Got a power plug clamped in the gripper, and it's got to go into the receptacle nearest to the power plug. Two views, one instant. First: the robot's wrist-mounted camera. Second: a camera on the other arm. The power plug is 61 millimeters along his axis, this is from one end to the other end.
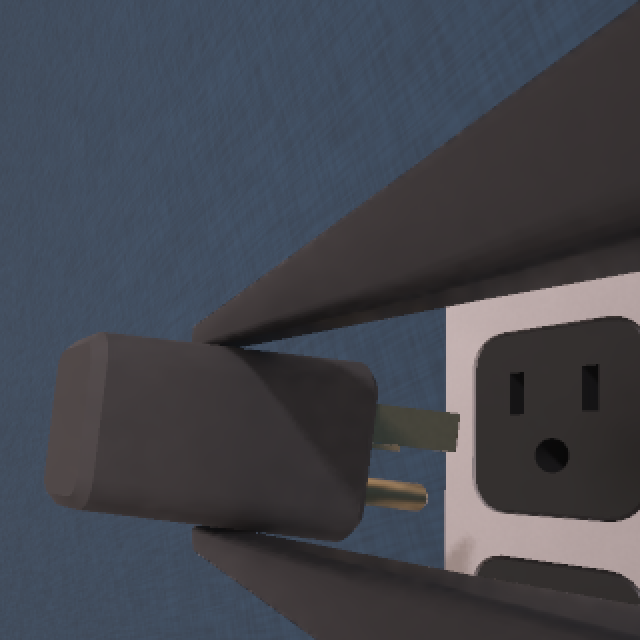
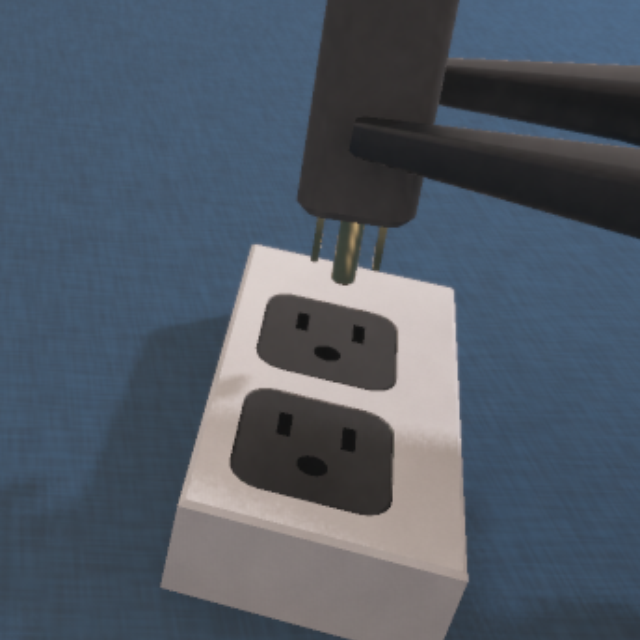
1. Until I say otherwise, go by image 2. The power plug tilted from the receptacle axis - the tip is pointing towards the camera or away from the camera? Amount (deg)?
6° towards
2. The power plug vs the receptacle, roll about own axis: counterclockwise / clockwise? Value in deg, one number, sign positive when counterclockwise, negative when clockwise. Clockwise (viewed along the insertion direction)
-1
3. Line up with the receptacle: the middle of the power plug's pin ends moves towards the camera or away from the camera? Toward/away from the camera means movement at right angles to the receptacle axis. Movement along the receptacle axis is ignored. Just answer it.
Away
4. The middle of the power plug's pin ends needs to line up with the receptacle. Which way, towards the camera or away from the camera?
Away
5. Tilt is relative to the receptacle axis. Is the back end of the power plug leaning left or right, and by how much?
Left, 5°
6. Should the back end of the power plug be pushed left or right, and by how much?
Right, 5°
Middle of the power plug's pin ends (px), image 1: x=423, y=463
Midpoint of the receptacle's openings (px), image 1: x=551, y=421
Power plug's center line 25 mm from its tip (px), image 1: x=275, y=445
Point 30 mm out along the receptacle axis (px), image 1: x=382, y=417
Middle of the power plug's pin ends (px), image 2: x=343, y=270
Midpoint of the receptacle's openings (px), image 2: x=329, y=339
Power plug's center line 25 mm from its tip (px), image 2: x=364, y=154
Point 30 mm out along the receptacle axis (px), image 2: x=362, y=220
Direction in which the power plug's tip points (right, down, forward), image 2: [-0.06, 0.90, 0.43]
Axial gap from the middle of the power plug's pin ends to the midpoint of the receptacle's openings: 21.6 mm
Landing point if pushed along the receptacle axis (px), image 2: x=320, y=356
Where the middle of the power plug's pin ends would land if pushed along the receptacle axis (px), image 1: x=543, y=465
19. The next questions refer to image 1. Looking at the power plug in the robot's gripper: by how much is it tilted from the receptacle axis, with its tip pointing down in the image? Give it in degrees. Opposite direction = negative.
6
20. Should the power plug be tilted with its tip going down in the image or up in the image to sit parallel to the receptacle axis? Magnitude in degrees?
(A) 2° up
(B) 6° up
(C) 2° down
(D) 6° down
B
